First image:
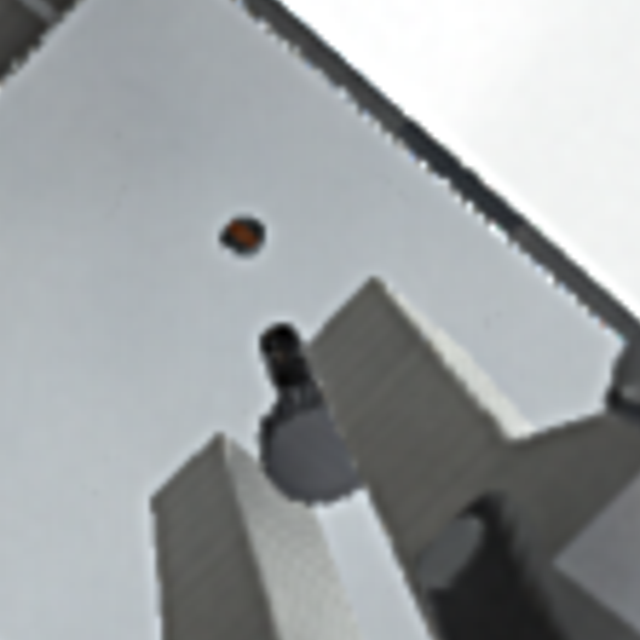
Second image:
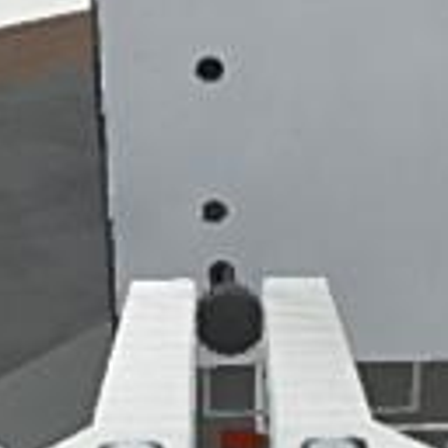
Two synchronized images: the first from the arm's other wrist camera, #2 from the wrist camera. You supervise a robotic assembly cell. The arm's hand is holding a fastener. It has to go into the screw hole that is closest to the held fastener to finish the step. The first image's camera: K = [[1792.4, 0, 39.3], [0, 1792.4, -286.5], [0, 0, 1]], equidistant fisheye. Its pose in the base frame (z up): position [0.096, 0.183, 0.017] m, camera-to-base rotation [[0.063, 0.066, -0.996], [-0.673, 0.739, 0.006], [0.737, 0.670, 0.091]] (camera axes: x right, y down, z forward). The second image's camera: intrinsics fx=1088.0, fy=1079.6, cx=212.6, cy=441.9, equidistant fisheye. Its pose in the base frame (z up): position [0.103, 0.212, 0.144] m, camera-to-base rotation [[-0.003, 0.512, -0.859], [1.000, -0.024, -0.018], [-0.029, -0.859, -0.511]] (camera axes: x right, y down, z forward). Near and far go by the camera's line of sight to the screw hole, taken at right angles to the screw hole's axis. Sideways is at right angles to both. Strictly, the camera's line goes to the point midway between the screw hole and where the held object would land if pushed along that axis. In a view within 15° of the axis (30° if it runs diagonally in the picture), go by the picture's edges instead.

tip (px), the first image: (279,341)
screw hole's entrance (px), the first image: (243,237)
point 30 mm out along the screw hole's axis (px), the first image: (302,354)
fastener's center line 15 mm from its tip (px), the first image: (310,422)
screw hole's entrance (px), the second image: (214,213)
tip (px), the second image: (221,271)
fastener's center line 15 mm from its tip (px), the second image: (227,309)
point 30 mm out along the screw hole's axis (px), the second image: (213,277)
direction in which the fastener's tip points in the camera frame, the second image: [-0.05, -0.49, 0.87]
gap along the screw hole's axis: 26 mm
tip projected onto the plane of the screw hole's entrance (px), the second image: (220,216)
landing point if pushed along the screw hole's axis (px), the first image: (231,240)
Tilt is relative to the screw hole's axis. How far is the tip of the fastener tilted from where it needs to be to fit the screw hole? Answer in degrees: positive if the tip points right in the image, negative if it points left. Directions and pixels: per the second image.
-3°
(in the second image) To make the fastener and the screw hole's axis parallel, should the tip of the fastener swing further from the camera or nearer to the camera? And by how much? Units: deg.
2° nearer
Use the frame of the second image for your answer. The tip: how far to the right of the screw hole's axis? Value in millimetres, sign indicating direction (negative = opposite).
+1
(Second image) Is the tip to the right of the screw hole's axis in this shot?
yes
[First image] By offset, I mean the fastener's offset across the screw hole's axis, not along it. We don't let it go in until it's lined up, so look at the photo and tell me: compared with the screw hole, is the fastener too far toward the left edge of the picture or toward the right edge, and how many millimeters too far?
Toward the left edge, 1 mm
